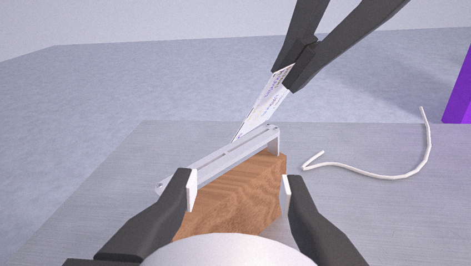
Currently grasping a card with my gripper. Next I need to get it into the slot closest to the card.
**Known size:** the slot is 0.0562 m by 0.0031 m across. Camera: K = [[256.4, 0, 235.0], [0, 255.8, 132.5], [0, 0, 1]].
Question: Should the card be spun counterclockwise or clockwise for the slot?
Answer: Clockwise

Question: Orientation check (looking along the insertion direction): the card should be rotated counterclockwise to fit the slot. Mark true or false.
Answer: False

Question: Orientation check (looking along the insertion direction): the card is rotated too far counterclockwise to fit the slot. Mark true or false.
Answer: True

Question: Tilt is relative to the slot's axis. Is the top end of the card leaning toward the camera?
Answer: Yes

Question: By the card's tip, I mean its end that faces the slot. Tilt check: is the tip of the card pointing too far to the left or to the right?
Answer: left

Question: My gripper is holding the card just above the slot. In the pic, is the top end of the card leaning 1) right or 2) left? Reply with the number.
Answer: 1

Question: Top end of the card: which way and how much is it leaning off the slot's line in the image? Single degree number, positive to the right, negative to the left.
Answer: 24°

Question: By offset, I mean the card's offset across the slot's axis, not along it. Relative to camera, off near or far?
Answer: Near

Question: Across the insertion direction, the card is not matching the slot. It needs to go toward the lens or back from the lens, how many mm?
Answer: Back from the lens, 5.9 mm.
